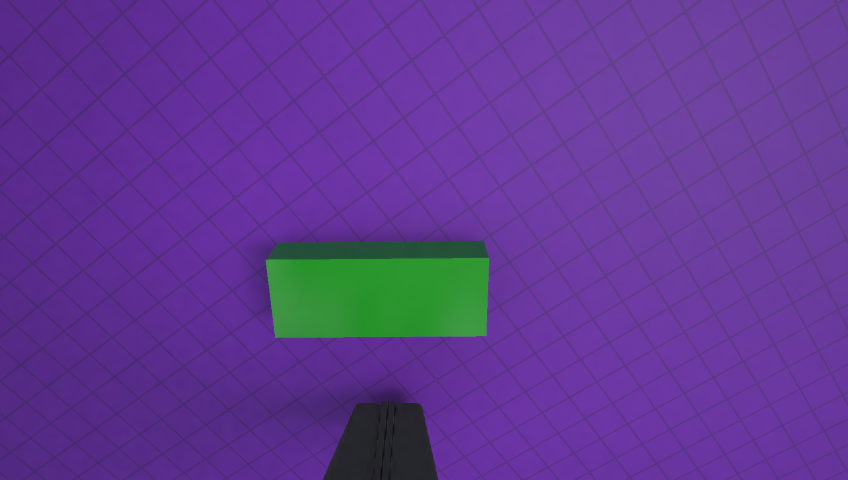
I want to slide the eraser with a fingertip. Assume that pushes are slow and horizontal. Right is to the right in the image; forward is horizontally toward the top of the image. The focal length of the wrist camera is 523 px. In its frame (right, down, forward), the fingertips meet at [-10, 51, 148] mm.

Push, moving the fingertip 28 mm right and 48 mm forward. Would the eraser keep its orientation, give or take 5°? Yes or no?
No

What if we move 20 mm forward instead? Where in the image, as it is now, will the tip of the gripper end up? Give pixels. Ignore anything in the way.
[389, 358]
